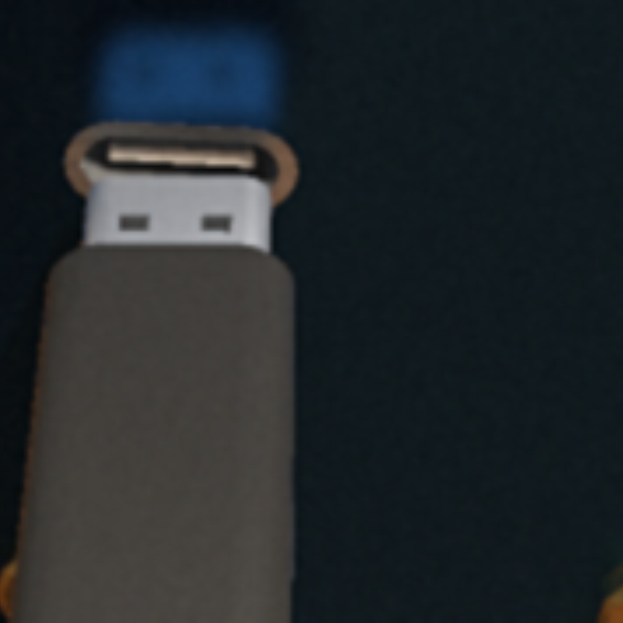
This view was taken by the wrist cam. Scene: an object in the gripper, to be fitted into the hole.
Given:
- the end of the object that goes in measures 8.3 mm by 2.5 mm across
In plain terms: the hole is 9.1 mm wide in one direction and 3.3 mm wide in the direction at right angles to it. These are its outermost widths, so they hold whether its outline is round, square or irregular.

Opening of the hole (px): (181, 167)
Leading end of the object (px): (179, 194)
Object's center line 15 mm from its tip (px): (163, 441)
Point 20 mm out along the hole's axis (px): (161, 486)
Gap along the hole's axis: 2.0 mm
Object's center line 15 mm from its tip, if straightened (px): (164, 431)
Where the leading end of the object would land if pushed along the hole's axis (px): (181, 166)
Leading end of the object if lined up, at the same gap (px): (179, 194)
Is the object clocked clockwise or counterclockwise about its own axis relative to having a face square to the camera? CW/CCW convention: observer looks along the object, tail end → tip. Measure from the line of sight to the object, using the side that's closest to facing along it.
Counterclockwise
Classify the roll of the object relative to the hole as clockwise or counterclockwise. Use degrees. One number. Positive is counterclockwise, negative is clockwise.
+4
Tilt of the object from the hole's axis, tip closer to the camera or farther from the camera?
Closer
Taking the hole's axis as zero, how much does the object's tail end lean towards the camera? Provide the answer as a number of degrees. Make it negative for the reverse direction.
-2
